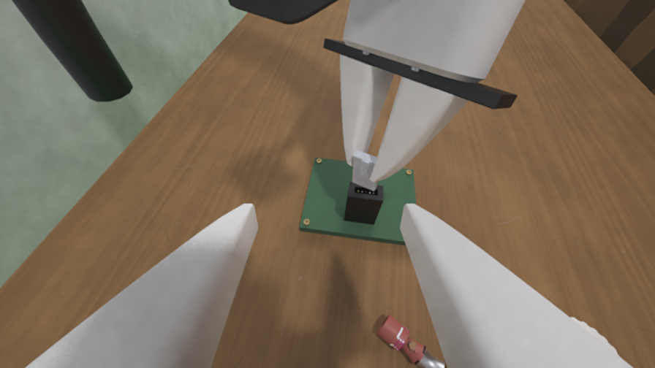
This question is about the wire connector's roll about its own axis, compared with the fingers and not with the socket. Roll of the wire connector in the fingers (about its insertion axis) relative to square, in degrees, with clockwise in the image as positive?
-22°

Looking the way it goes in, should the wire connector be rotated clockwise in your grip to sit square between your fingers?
Yes

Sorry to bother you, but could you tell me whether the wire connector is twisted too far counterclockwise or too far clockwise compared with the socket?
Clockwise

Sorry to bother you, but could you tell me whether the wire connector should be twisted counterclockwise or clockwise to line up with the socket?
Counterclockwise

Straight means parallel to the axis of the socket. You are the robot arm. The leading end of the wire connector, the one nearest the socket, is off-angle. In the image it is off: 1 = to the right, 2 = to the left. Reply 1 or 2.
1

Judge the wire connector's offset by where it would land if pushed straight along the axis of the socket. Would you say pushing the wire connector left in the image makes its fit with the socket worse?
Yes
